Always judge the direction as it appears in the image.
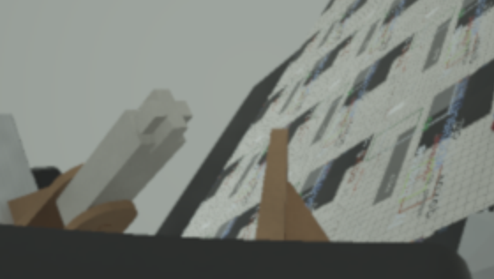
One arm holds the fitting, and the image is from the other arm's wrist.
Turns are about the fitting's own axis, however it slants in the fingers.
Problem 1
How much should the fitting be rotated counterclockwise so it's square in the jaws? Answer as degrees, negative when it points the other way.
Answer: 0.8
